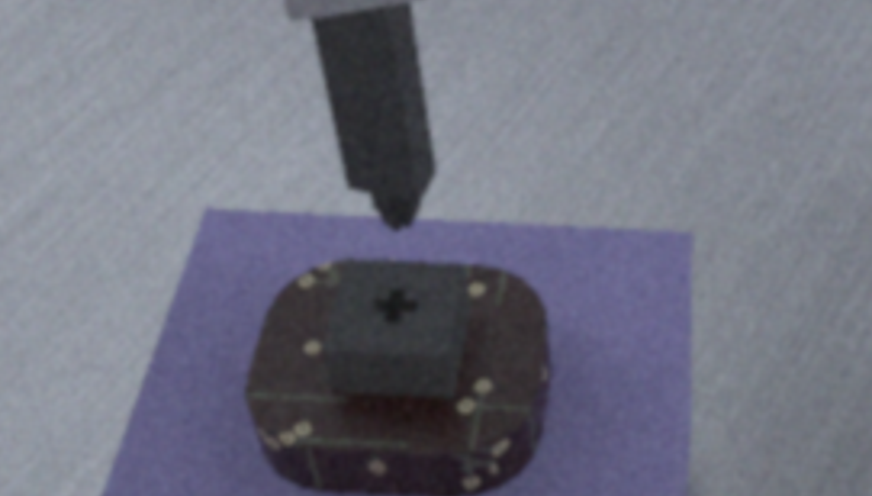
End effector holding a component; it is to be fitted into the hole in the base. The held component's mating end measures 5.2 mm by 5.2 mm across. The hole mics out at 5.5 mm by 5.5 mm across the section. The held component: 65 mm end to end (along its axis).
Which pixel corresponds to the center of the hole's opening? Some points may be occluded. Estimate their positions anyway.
x=394, y=305
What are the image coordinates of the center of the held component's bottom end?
x=400, y=223
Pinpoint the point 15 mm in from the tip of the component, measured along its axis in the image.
x=382, y=125
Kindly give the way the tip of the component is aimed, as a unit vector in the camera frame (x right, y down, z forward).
[-0.02, 0.66, 0.75]
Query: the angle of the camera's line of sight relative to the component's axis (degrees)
45
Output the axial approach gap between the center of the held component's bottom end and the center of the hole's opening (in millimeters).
14.1
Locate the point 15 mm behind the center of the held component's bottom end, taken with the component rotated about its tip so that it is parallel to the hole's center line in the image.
x=382, y=125
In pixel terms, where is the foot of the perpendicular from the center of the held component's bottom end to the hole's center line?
x=378, y=223
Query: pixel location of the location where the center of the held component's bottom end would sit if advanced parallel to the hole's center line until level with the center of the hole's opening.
x=415, y=306
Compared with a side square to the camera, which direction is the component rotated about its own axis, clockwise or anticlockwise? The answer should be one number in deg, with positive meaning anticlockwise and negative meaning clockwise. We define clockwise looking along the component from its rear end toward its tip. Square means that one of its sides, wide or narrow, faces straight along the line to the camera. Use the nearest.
-28
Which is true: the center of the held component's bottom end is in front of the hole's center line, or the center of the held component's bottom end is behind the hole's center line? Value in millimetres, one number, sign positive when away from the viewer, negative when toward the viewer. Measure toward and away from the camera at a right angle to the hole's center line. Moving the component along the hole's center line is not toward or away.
-0.6
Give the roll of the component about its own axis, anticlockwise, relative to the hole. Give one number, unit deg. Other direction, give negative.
-11
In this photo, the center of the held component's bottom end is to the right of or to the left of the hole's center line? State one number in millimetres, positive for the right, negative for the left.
2.4
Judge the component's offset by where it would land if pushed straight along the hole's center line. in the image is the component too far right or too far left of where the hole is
too far right
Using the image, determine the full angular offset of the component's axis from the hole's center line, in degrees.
0
